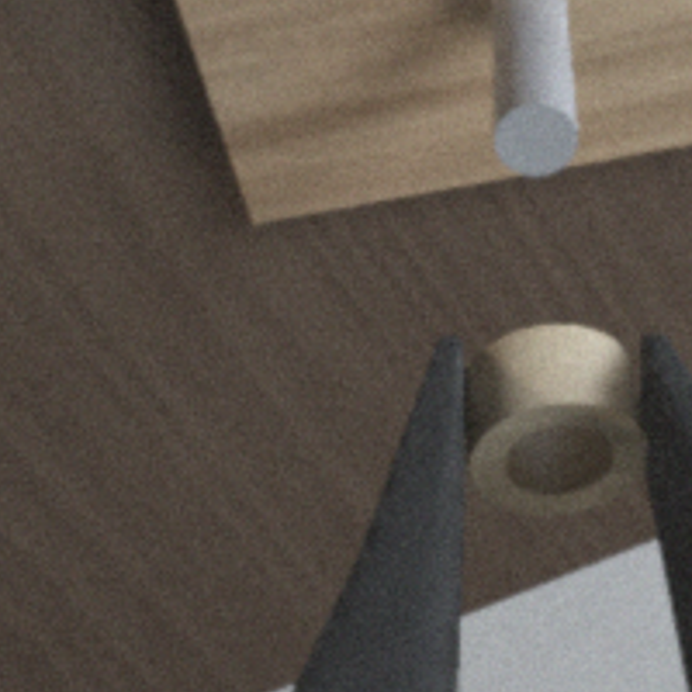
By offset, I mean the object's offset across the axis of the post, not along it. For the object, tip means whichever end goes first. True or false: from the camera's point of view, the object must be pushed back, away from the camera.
False
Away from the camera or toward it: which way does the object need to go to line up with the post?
toward
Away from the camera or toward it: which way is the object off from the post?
away
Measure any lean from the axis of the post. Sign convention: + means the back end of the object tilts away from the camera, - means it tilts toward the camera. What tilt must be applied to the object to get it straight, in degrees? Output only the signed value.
-11
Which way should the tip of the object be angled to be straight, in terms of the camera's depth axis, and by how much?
Away from the camera, 11°
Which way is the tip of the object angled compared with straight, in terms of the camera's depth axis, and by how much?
Toward the camera, 11°
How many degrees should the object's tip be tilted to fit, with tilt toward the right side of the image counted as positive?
4°
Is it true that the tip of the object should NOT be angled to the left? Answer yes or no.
yes
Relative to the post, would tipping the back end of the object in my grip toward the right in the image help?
No
